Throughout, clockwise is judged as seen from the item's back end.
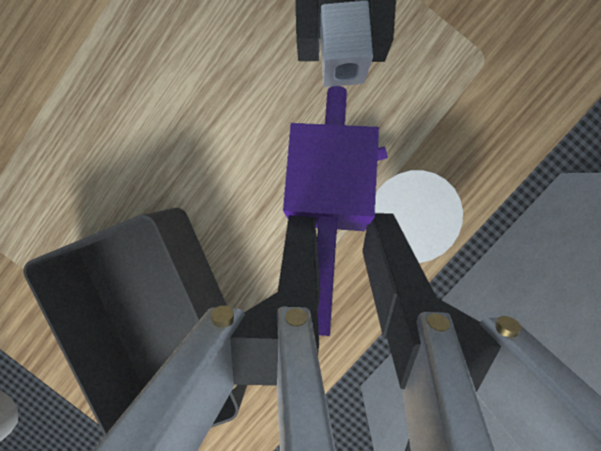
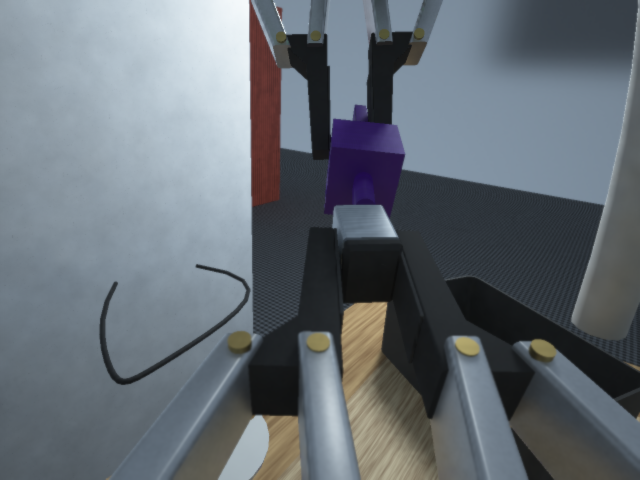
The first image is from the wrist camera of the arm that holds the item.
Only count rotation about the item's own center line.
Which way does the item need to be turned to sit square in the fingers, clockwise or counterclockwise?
Clockwise
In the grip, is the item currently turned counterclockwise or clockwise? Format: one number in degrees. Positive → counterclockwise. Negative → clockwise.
6
